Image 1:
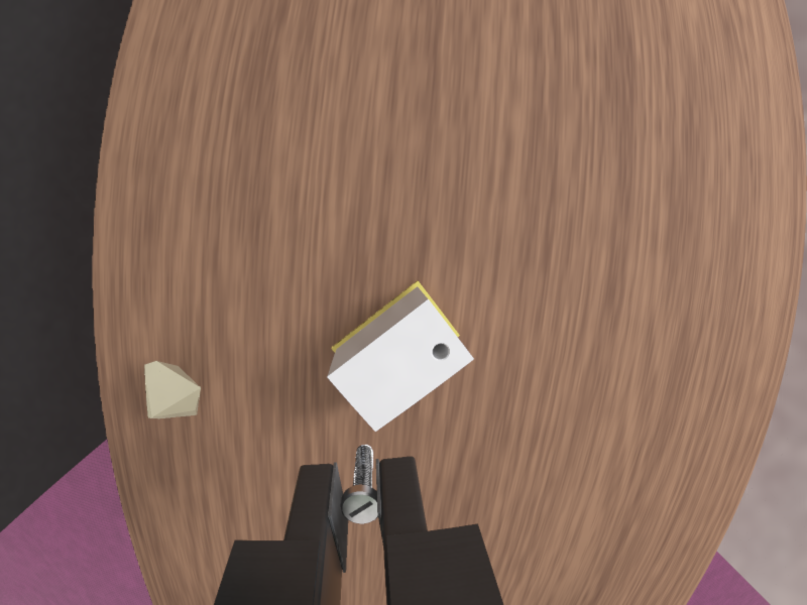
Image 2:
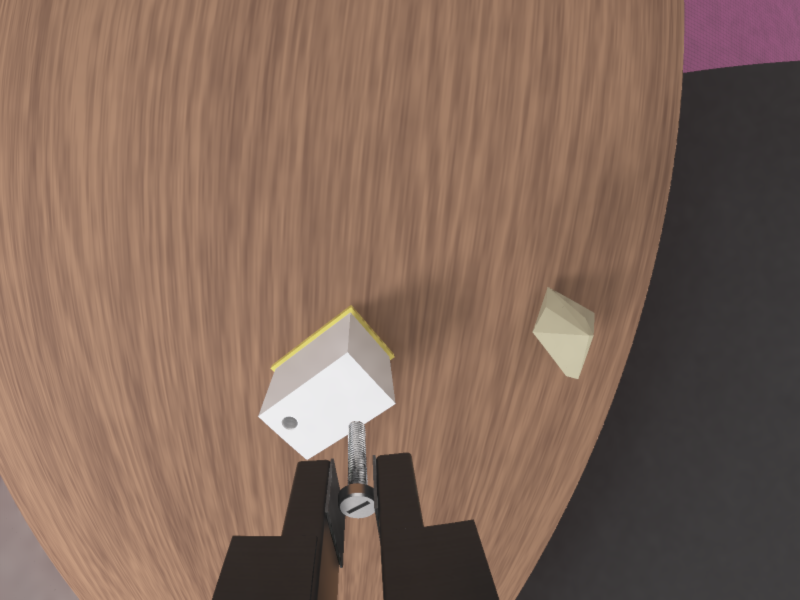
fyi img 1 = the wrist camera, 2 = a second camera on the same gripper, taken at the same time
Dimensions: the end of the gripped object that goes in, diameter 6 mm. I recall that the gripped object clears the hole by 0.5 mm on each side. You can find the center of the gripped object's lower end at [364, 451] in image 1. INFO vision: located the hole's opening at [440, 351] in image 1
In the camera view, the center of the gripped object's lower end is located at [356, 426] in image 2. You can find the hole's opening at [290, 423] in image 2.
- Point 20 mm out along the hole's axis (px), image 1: [448, 366]
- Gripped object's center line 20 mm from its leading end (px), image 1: [362, 479]
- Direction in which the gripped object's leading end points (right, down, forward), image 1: [-0.05, -0.12, 0.99]
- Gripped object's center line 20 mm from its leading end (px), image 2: [357, 467]
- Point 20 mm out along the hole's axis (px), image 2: [283, 451]
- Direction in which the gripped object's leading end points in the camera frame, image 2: [-0.09, -0.38, 0.92]
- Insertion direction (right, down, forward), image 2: [-0.08, -0.34, 0.94]
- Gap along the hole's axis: 36.8 mm
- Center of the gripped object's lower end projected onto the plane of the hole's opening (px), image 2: [357, 374]
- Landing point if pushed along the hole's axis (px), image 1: [366, 410]
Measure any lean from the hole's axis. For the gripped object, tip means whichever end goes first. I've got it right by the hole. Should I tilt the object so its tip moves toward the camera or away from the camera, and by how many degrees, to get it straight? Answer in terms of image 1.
Tip toward the camera, 2°
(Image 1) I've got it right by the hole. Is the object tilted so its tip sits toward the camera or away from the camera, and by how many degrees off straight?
Tip away from the camera, 2°
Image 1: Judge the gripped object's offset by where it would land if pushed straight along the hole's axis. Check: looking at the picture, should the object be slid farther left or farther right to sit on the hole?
Farther right
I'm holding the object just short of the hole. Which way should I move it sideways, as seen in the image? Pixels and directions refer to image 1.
Right.
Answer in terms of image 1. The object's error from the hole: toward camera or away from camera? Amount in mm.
Away from camera, 20.0 mm.
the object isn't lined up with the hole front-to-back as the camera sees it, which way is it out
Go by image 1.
back, away from the camera
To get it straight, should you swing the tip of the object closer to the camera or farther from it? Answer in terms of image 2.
farther
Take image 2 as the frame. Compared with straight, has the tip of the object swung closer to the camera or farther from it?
closer
